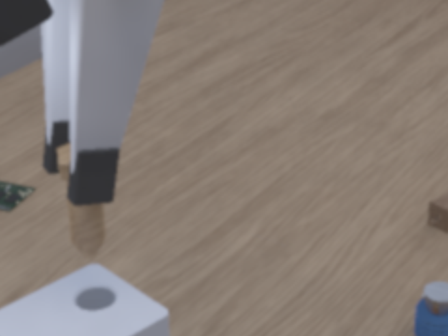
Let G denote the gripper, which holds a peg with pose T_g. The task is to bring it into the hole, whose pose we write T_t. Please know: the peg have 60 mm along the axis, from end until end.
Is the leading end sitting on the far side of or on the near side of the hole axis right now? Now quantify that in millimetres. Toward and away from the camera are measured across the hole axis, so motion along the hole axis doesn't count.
4.0 mm to the far side
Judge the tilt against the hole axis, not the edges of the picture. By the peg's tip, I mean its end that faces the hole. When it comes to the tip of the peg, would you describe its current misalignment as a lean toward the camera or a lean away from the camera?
Away
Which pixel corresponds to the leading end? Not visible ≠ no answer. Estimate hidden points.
[89, 253]
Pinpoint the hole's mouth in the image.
[95, 297]
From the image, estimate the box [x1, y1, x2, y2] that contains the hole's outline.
[75, 285, 115, 309]
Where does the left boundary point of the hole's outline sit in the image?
[75, 299]
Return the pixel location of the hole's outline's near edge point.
[96, 308]
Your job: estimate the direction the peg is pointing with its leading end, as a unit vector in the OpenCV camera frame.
[-0.04, 0.86, 0.51]
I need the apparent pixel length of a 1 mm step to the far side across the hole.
1.2
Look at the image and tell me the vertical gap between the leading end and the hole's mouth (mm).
23.4
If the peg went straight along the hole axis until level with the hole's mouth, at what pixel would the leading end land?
[92, 292]
